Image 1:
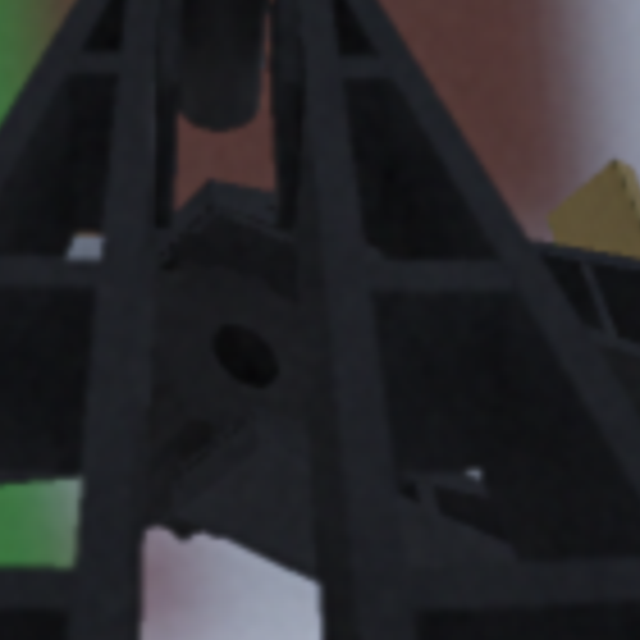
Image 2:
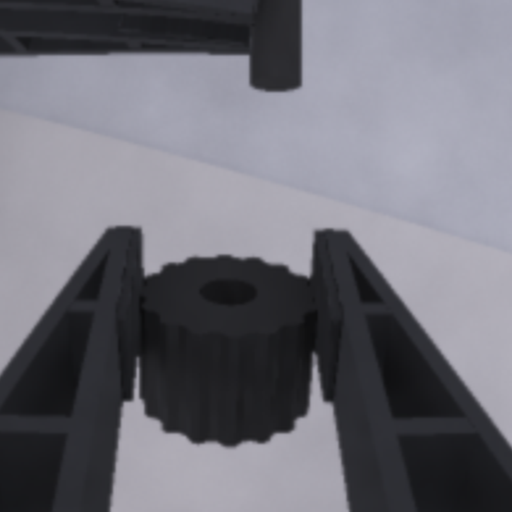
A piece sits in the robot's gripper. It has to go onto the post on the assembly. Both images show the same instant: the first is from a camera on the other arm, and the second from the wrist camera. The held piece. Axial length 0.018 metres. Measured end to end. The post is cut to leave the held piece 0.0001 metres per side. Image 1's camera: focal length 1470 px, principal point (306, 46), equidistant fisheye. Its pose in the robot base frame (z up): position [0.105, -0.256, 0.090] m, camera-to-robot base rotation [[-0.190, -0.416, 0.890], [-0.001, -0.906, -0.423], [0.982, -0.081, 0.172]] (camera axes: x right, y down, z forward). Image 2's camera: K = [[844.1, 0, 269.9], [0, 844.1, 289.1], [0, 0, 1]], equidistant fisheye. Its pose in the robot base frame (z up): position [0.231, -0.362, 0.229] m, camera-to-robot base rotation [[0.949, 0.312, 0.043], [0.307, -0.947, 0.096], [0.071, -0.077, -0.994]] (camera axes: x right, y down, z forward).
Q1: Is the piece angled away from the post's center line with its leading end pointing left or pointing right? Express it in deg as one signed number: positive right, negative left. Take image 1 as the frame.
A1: 29

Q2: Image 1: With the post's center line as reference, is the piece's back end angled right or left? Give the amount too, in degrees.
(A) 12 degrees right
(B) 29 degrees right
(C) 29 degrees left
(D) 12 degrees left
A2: C
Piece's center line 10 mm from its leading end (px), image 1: (198, 405)
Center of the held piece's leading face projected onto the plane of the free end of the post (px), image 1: (263, 151)
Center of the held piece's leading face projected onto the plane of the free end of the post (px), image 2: (231, 77)

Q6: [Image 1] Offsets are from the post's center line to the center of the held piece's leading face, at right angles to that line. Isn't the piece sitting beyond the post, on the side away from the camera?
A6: No

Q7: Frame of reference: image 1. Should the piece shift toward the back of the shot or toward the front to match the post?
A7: Toward the back
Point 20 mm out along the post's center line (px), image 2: (275, 212)
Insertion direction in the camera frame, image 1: [0.08, -0.74, -0.67]
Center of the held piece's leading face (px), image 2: (228, 291)
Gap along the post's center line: 32 mm
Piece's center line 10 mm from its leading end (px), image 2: (226, 351)
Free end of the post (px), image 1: (218, 101)

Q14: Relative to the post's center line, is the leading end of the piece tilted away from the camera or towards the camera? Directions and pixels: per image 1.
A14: Away

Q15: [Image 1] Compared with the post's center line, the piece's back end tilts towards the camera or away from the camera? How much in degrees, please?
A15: 7 degrees towards
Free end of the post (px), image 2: (275, 84)
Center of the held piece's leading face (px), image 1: (245, 355)

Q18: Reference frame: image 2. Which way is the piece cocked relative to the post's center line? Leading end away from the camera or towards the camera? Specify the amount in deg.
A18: 29 degrees towards

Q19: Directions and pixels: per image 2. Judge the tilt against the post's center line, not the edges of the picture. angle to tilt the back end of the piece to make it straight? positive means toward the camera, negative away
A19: +29°
